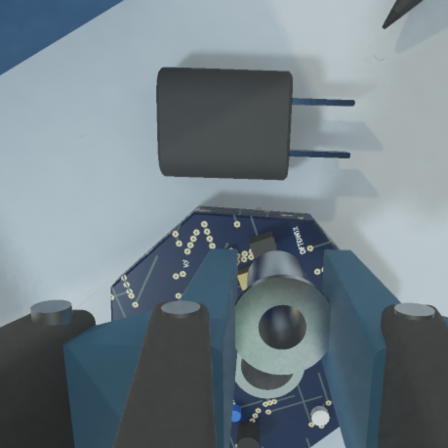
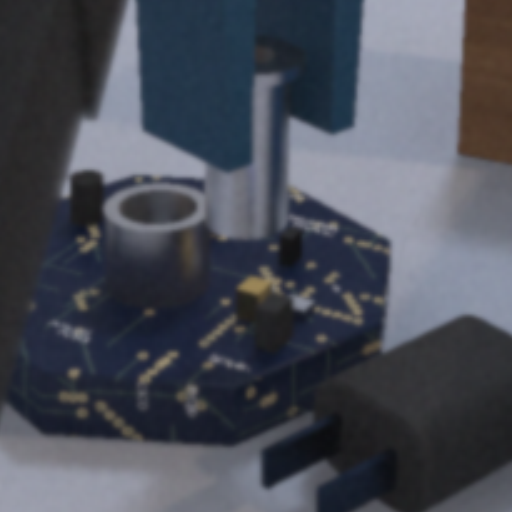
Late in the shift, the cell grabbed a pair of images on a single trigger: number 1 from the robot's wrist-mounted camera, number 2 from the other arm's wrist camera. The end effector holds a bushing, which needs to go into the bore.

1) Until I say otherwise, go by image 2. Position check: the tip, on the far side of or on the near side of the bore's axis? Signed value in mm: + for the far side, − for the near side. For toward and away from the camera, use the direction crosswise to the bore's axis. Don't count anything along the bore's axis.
-20.8
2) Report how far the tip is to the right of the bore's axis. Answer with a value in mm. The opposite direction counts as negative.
15.3
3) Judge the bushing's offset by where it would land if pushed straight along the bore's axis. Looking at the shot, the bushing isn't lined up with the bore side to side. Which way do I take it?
Left
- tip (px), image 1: (276, 279)
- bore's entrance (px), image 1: (267, 365)
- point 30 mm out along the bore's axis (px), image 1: (270, 430)
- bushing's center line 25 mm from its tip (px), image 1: (281, 318)
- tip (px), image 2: (246, 220)
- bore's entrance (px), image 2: (158, 207)
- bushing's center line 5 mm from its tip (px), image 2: (246, 192)
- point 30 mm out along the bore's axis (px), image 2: (158, 50)
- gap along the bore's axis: 7.5 mm
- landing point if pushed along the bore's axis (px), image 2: (245, 260)
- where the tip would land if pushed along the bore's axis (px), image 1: (275, 271)
